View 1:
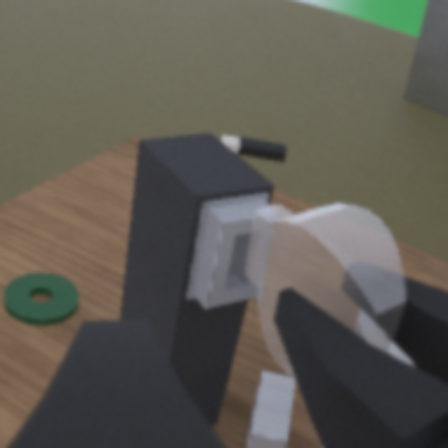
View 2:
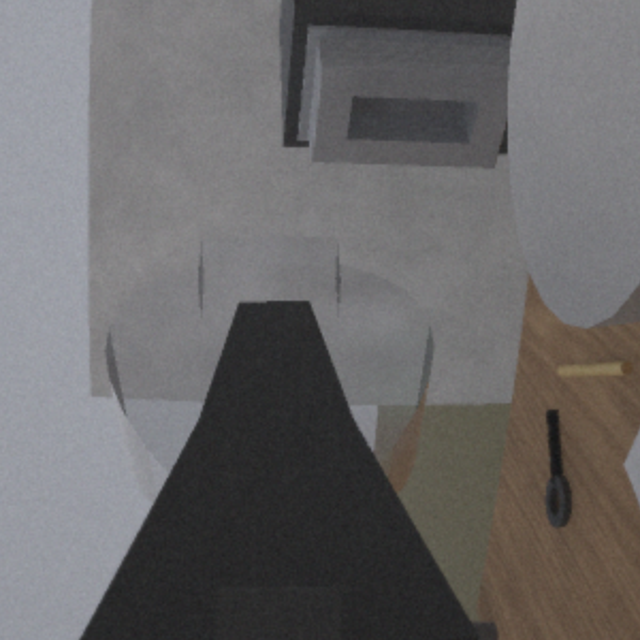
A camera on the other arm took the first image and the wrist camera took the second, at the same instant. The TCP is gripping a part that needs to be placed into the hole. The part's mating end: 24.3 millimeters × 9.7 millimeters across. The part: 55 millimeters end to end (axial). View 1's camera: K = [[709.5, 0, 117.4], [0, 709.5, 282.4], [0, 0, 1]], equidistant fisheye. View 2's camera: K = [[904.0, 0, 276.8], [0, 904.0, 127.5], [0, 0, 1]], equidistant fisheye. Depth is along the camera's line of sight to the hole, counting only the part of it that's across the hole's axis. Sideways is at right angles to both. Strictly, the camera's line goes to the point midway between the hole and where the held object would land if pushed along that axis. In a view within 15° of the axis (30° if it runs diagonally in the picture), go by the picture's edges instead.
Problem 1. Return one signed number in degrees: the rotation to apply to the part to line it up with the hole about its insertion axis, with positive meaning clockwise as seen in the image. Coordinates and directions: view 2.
4

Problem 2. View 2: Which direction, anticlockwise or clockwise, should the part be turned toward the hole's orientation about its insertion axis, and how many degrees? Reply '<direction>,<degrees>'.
clockwise,4

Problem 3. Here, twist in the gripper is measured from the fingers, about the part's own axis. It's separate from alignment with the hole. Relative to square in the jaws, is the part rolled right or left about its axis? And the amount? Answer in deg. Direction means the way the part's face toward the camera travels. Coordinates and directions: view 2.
0°

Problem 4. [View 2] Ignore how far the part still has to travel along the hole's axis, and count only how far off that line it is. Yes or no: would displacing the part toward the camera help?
Yes

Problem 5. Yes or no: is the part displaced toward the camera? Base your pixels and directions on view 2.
No

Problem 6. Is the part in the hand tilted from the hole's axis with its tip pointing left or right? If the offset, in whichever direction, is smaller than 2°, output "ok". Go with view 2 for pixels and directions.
ok

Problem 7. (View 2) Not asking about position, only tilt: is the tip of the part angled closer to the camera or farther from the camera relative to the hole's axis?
farther

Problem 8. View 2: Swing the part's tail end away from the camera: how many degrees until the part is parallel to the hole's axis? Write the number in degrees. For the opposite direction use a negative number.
+5
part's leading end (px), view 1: (260, 238)
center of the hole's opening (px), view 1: (241, 261)
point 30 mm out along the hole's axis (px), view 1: (287, 309)
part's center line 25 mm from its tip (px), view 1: (312, 281)
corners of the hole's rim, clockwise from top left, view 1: (235, 235), (259, 231), (247, 286), (223, 291)
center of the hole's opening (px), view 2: (413, 120)
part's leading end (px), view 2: (269, 256)
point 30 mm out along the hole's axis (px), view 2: (435, 229)
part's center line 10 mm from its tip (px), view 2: (269, 294)
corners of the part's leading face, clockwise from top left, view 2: (204, 237), (333, 236), (331, 273), (207, 275)
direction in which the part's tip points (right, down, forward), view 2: [-0.01, -0.56, 0.83]
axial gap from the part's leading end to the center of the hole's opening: 24.1 mm
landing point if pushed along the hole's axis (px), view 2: (268, 169)
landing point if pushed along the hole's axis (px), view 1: (222, 201)

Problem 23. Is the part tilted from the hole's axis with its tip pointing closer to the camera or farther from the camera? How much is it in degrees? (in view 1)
3° closer

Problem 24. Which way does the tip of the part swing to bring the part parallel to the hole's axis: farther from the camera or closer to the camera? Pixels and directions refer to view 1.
farther
